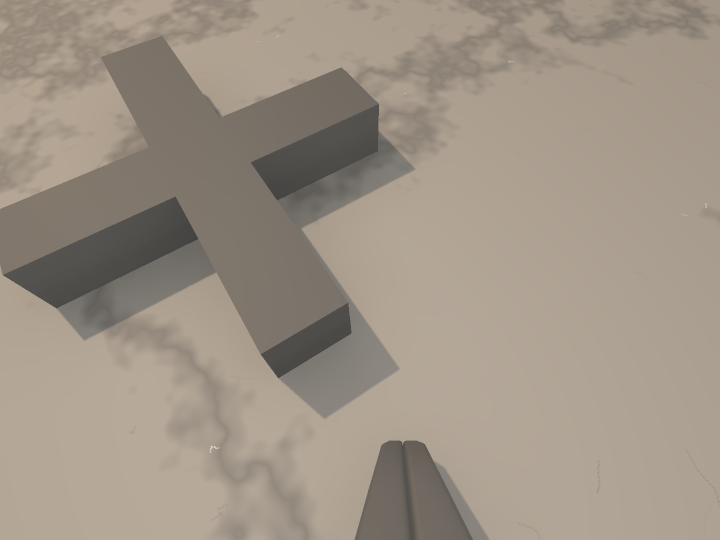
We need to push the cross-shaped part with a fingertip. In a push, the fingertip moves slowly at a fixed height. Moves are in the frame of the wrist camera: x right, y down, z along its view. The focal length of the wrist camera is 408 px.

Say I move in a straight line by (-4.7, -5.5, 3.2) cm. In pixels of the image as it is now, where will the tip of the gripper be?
(269, 265)

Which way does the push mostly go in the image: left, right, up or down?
up

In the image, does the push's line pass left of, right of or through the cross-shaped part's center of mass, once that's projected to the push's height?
Through it

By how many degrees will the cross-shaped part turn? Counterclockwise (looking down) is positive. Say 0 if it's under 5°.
0
